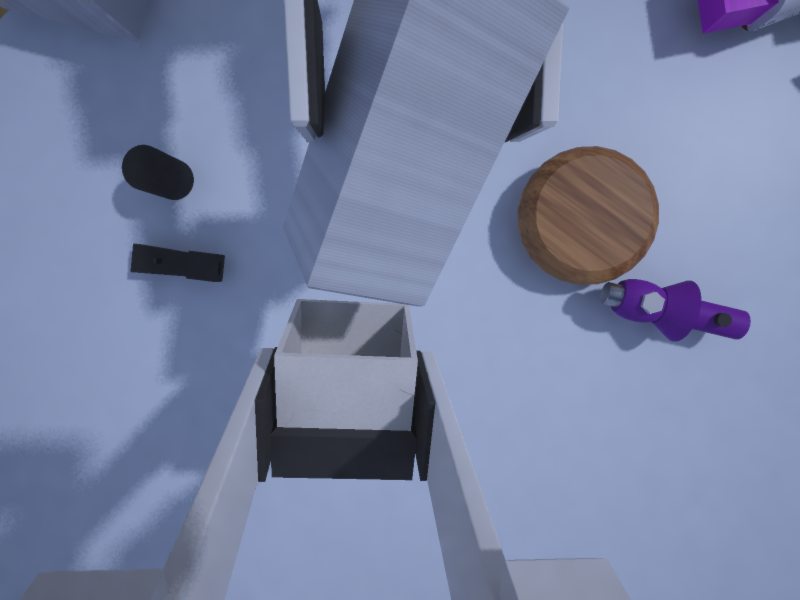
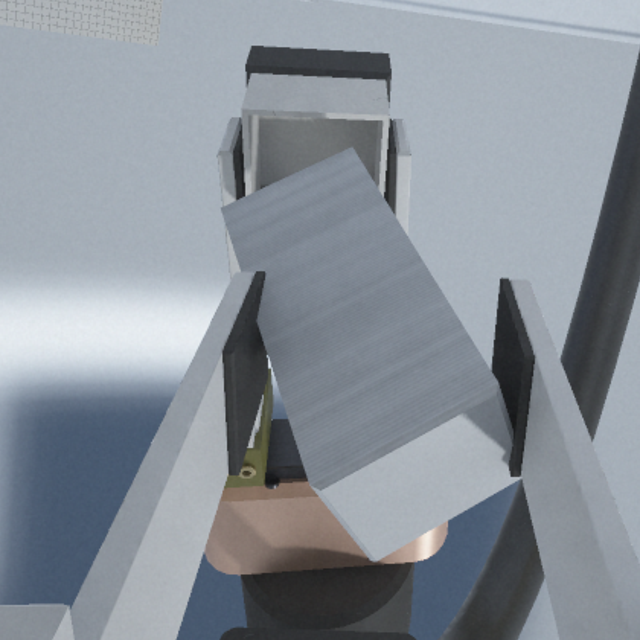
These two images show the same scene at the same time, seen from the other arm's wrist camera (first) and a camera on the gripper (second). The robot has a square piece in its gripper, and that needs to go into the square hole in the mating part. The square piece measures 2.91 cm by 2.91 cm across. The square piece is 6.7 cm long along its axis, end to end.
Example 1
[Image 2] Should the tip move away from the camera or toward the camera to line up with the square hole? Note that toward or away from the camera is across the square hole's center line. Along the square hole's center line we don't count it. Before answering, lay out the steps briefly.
Image 2: tip at (310, 222), square hole at (315, 175)
Image 1: tip at (349, 268), square hole at (350, 326)
Let g be the gap along the axis, d the offset away from image 2's camera, and s the offset to the right in image 2
s ≈ -0.4 mm
In image 2 it looks 10.4 mm out along the axis: 0.51 g + 0.86 d = 10.4
In image 1 it looks 14.1 mm out along the axis: 0.89 g - 0.45 d - 0.04 s = 14.1
Solving: g = 16.9 mm, d = 2.1 mm
Final answer: Toward
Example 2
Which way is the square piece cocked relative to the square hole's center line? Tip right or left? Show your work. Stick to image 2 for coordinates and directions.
Tip at (310, 222)
50 mm back along its center line: (393, 398)
If it were straight, that would be at (297, 401)
The difference has a component of 96.8 px right
At about 6.14 px/mm, that's 96.8 / 6.14 = 15.8 mm
Its rear end leans asin(15.8 / 50) = 18° that way, so its tip points left
Final answer: Left
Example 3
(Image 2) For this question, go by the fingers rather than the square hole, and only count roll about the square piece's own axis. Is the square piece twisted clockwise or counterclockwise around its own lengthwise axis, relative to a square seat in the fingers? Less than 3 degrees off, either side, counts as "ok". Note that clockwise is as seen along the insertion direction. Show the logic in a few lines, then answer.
Across its tip, its midline runs from (252, 250) to (366, 195)
Square in the fingers, that would run from (247, 235) to (369, 210)
So it's rolled about 18° counterclockwise
Final answer: Counterclockwise
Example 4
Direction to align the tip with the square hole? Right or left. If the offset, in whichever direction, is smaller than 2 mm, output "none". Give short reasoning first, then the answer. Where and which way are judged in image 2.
Tip at (310, 222), square hole at (315, 175)
Gap along the axis ≈ 16.8 mm
Pushed straight in, it lands at (313, 182)
Its miss has a component of 1.9 px left
Scale that way ≈ 4.28 px/mm
Offset = 1.9 / 4.28 = 0.4 mm
Final answer: none
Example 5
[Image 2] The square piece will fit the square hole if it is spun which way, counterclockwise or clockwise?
clockwise
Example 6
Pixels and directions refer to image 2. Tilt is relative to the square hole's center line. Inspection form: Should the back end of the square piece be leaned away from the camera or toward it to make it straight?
The back end should be leaned 2° toward the camera.
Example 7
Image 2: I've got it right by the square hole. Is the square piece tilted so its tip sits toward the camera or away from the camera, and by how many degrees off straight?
Tip toward the camera, 2°
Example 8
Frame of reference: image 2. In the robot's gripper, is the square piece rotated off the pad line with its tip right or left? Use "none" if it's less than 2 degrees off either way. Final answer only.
Left
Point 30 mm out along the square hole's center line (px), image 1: (354, 213)
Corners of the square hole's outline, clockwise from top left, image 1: (301, 300), (404, 305), (411, 357), (281, 352)
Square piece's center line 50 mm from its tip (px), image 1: (434, 55)
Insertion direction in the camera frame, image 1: [-0.07, 0.92, 0.39]
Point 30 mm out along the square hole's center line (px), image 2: (310, 251)
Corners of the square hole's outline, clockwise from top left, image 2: (247, 114), (383, 120), (376, 228), (253, 225)
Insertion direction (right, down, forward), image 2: [-0.11, -0.54, 0.83]
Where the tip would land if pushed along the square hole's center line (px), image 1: (347, 329)
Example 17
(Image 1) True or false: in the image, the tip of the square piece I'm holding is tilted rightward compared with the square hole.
False
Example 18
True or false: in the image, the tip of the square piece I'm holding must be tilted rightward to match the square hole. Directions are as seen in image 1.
True
